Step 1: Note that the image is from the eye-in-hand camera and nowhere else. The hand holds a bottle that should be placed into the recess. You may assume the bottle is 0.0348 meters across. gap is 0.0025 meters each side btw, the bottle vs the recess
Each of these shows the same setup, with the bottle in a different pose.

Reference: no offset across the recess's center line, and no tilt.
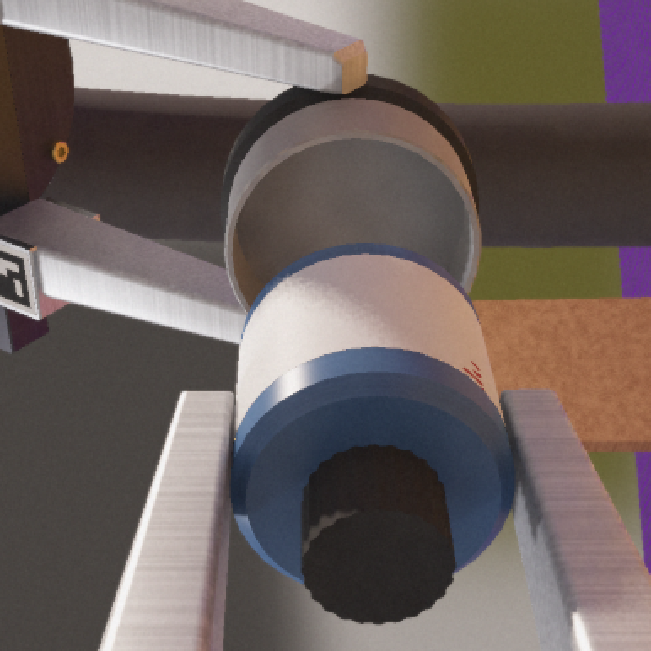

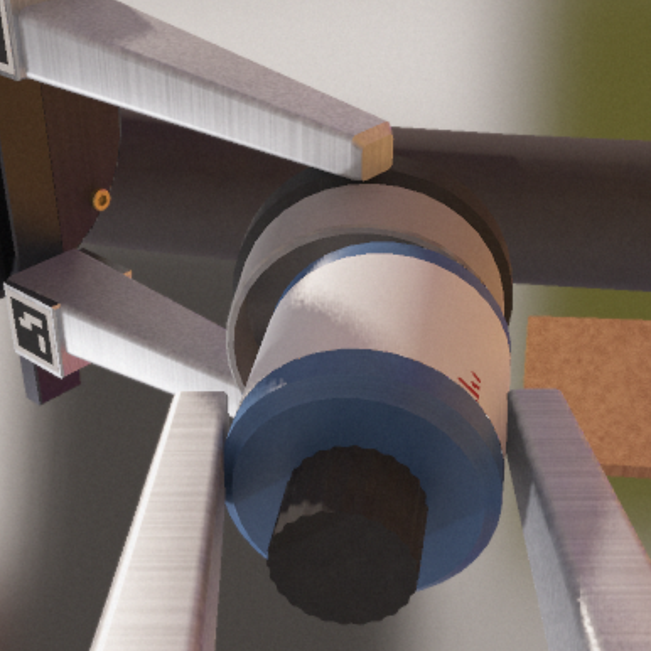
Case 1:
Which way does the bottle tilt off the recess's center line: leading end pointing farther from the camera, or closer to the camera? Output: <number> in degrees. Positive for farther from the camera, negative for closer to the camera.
-1.2
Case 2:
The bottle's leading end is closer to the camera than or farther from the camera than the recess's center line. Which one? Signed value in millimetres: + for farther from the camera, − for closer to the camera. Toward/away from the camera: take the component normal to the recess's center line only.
-5
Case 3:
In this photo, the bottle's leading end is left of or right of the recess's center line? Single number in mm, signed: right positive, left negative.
+4
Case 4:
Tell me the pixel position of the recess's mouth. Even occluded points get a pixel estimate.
(363,353)
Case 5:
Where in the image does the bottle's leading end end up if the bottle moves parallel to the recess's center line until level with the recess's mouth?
(391,326)
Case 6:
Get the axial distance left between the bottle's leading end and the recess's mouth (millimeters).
5 mm

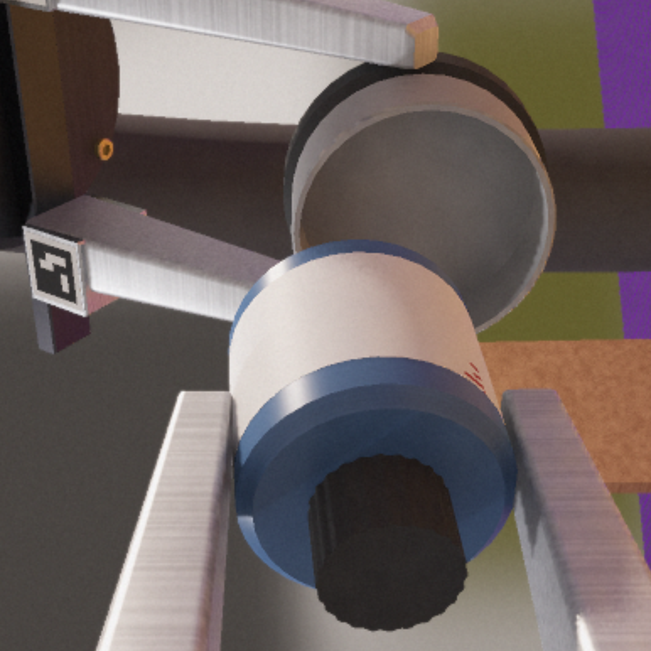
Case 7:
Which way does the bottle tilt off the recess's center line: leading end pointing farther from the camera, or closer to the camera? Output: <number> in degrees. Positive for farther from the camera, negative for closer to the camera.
-6.4
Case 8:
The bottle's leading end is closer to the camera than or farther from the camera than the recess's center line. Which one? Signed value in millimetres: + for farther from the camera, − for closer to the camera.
+3
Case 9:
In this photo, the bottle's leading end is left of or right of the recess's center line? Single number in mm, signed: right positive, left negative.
-14
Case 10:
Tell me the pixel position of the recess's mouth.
(423,232)
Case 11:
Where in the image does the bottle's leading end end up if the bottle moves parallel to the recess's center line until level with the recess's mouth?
(342,261)
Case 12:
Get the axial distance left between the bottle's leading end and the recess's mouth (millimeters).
26 mm

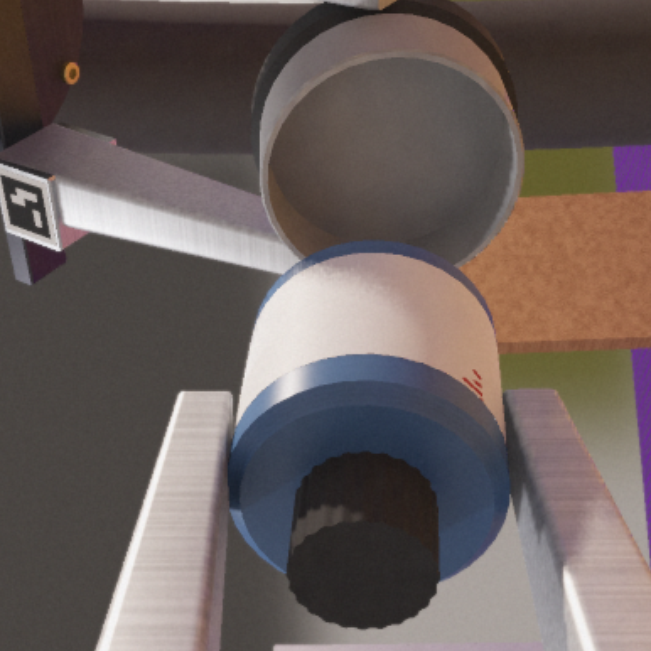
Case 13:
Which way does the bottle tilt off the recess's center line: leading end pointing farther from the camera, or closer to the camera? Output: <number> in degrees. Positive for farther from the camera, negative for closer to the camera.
+2.8
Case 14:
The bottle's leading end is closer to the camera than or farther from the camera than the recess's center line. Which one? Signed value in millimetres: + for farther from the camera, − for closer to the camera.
+8
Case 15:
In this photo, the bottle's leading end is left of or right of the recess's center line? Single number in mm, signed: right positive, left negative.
-6
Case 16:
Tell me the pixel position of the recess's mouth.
(392,178)
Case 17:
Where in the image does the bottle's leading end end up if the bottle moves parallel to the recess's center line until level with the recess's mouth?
(360,229)
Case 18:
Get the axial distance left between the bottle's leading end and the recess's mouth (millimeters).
31 mm

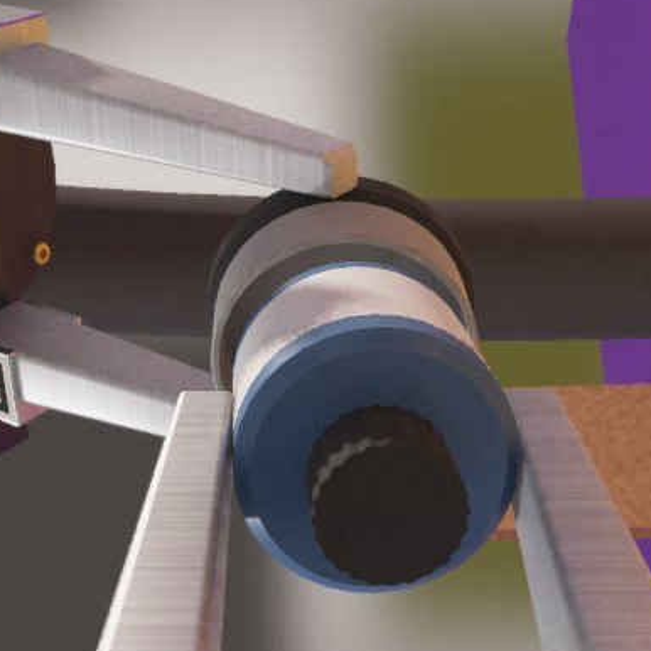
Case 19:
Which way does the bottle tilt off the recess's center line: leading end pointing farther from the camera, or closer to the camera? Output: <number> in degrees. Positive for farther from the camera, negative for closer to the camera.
+9.3
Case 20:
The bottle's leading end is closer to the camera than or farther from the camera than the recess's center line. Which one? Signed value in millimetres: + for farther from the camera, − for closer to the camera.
-4
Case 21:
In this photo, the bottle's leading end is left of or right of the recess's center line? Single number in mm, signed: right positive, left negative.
+1
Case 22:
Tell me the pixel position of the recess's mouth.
(344,361)
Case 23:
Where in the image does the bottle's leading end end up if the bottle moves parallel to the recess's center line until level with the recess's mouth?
(346,336)
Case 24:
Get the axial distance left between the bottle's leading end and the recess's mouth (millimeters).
12 mm

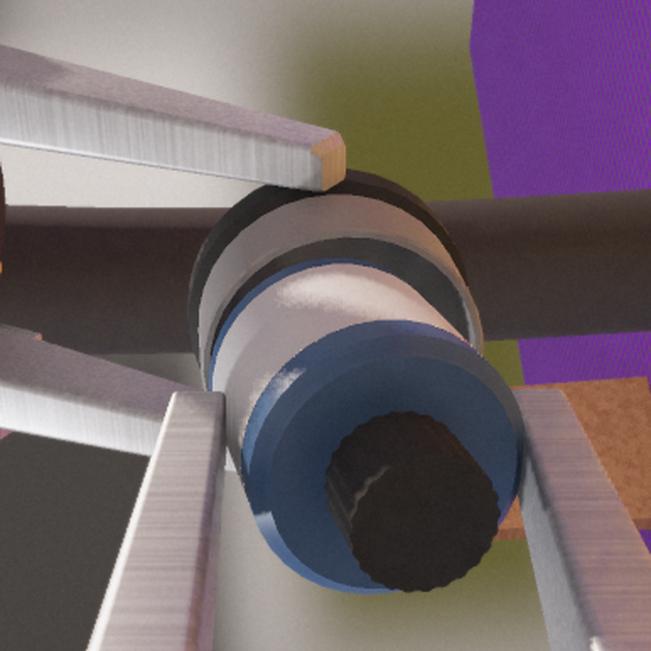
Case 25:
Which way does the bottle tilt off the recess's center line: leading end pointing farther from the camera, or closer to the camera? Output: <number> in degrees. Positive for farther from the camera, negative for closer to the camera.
+4.2
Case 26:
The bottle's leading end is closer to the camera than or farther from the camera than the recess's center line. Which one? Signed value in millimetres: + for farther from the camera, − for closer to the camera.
-1
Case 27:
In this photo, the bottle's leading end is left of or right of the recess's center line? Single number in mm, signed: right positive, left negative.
-3
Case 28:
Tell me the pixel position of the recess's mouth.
(343,363)
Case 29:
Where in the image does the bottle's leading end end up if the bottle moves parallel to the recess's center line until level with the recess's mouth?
(322,361)
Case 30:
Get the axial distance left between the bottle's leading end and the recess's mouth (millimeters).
3 mm

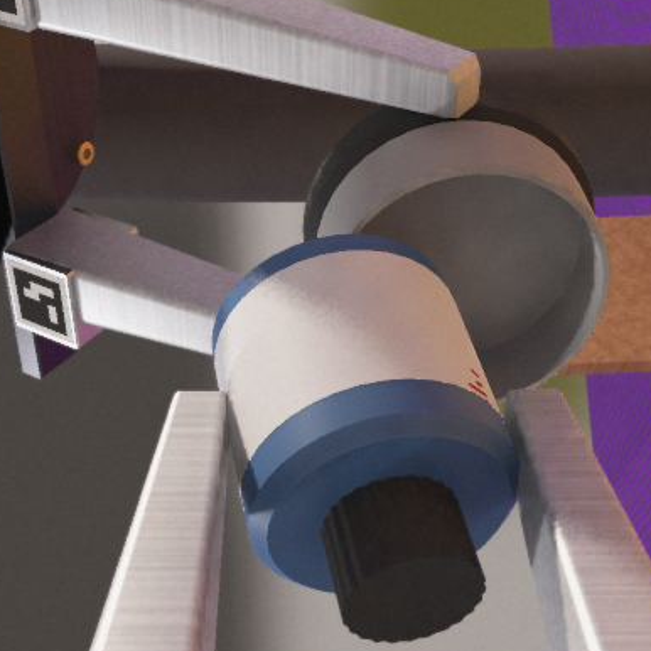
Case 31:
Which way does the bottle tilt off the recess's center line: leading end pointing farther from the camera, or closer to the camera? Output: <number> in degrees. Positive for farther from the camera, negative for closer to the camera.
-10.3
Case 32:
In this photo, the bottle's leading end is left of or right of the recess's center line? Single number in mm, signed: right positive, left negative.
-20
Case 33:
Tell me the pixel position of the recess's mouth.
(466,298)
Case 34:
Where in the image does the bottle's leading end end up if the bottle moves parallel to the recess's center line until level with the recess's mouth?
(327,306)
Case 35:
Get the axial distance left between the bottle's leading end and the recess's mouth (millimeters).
4 mm

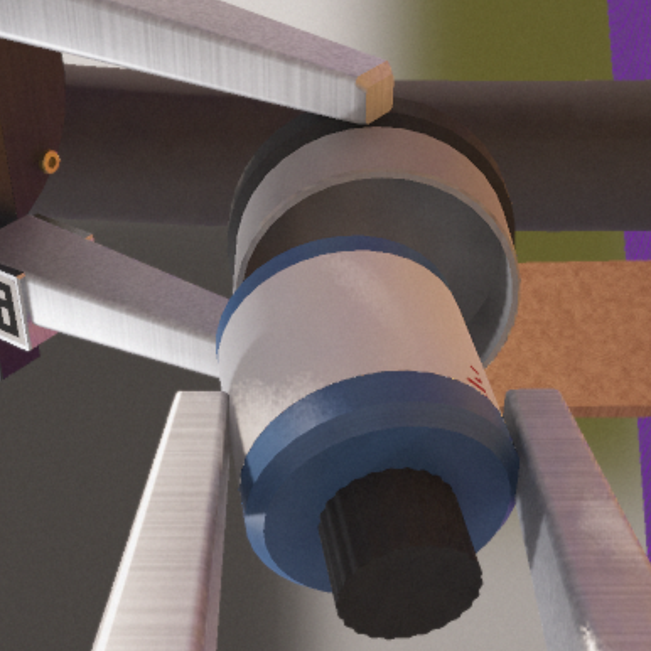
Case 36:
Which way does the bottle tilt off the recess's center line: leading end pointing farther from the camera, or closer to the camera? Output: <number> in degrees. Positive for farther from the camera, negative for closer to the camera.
-8.1
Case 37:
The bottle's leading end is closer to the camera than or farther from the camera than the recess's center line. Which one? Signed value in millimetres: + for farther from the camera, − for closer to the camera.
0
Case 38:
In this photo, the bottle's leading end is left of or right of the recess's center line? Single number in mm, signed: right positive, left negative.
-6
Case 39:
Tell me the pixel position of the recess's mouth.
(376,302)
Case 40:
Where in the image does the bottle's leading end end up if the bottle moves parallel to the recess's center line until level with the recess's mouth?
(333,306)
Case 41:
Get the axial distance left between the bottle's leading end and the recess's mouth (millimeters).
6 mm
